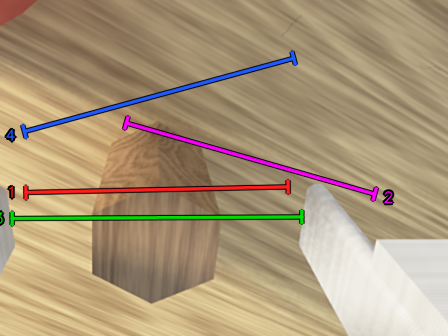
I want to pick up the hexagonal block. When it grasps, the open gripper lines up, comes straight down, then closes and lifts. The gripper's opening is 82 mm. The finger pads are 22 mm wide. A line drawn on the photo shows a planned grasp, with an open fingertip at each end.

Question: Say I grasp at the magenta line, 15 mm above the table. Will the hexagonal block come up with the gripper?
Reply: No.
